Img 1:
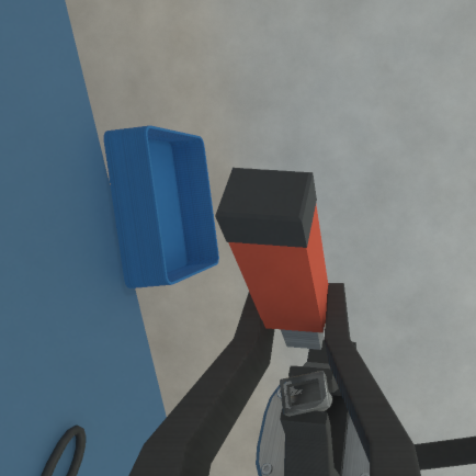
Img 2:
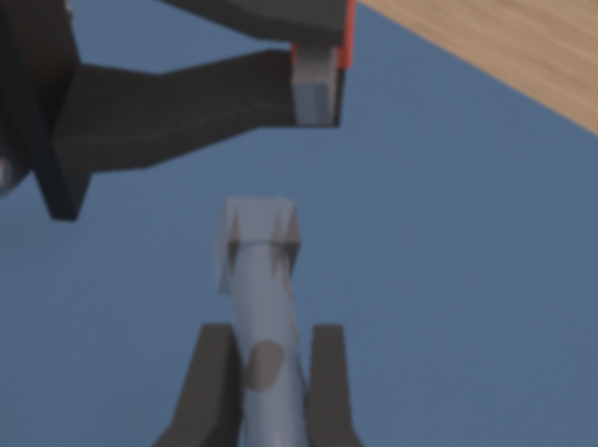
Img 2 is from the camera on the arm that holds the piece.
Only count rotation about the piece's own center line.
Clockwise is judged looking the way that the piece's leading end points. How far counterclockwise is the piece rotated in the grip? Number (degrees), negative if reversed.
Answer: -17

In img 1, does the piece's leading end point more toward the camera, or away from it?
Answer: Toward

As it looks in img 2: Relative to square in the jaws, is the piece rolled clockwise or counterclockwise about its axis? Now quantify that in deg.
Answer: 17° clockwise

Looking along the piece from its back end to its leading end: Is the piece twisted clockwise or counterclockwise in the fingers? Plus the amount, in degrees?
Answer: 17° clockwise

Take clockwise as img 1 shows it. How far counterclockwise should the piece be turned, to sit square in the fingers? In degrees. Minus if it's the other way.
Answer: -17
